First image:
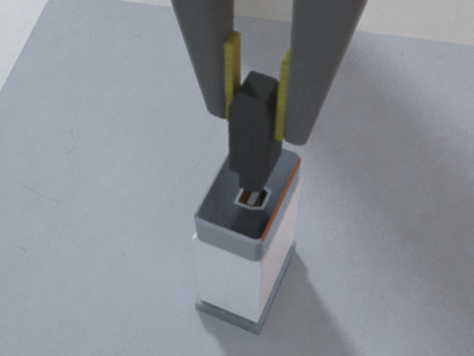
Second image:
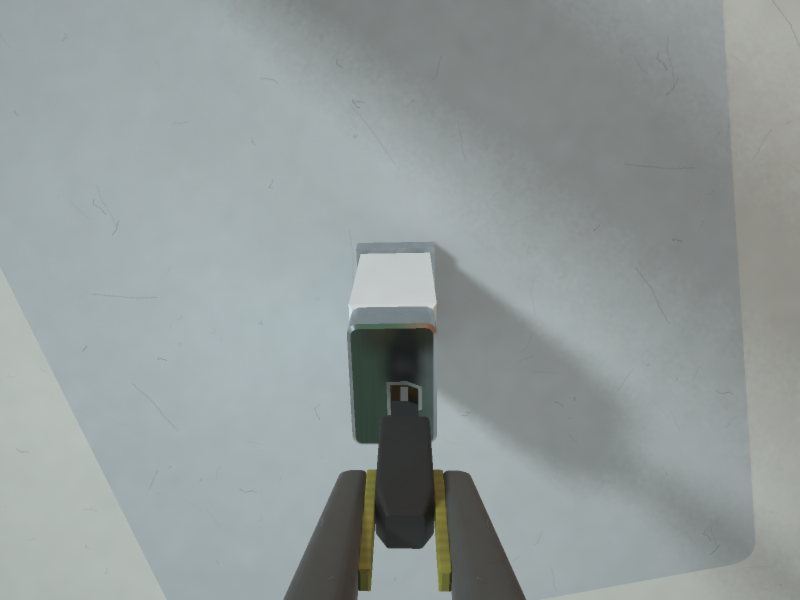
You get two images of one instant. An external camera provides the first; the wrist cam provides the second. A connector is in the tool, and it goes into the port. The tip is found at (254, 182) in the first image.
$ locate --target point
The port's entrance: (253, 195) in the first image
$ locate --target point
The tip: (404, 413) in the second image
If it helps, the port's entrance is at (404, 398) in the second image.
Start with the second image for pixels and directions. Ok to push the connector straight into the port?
Yes. It's lined up and straight, so push it straight in.
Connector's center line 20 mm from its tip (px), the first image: (256, 145)
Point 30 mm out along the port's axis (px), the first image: (255, 142)
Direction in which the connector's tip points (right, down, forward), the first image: [0.00, 0.55, 0.84]
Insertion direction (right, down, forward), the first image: [0.00, 0.55, 0.84]
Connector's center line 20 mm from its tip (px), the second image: (404, 456)
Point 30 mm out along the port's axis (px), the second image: (404, 460)
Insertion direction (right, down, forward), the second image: [0.01, -0.35, 0.94]
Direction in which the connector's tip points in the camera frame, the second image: [0.01, -0.35, 0.94]
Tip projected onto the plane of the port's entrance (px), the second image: (404, 398)
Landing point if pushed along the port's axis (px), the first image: (254, 195)
